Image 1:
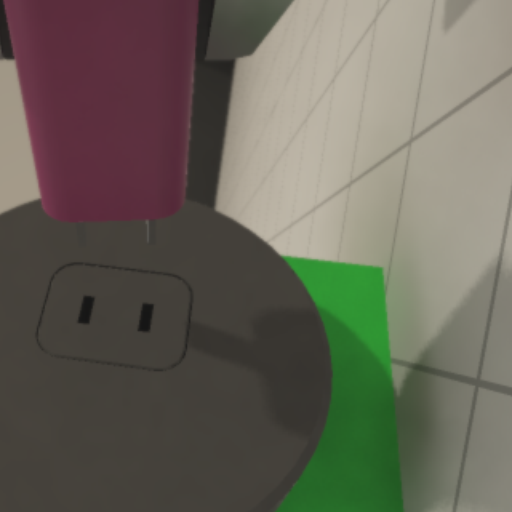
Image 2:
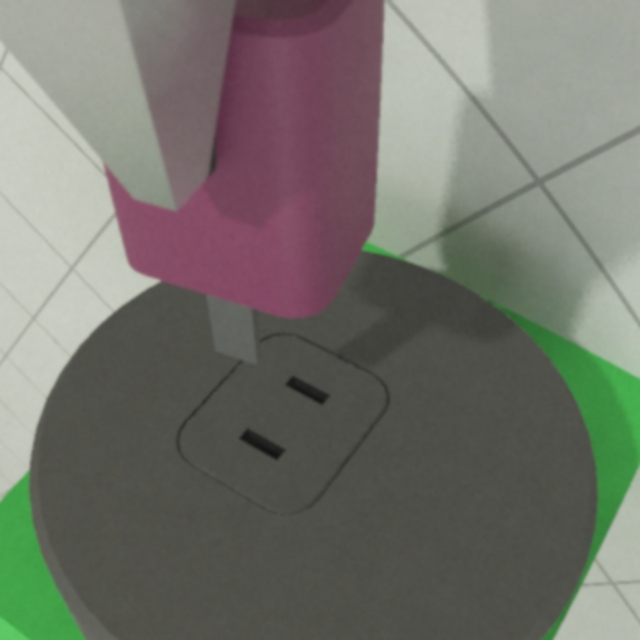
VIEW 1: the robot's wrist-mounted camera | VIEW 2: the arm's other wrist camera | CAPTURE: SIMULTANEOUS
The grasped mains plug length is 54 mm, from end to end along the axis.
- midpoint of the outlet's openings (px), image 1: (116, 313)
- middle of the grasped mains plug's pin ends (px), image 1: (117, 234)
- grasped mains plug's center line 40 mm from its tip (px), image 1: (105, 19)
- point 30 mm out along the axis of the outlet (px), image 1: (115, 210)
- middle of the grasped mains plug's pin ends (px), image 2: (258, 323)
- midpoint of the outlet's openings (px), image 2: (285, 416)
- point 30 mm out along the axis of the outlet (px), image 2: (287, 279)
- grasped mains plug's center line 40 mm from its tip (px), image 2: (236, 78)
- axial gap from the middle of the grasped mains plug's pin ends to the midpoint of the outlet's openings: 19.2 mm
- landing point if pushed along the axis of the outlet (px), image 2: (260, 405)
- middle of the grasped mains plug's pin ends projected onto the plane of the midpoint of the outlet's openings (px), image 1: (117, 296)
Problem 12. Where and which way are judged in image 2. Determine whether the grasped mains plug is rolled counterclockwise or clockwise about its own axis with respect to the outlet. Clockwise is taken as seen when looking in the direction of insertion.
counterclockwise
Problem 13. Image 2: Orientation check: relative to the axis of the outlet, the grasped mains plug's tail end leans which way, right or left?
left
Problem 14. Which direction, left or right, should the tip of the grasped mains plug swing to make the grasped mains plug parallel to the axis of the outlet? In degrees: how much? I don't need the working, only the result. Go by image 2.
left, 3 deg
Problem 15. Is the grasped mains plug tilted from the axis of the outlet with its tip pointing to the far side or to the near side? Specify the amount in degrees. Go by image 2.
far side, 1 deg
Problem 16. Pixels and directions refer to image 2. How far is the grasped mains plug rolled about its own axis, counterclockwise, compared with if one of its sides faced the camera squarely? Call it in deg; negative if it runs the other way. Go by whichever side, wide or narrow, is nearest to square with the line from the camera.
-29
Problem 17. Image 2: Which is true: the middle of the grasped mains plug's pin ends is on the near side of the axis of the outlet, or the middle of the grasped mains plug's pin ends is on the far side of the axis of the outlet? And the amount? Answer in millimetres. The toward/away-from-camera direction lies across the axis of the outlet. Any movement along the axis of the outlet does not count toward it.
far side, 2.2 mm
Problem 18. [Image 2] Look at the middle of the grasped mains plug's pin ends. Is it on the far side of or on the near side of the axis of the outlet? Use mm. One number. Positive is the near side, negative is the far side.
-2.2
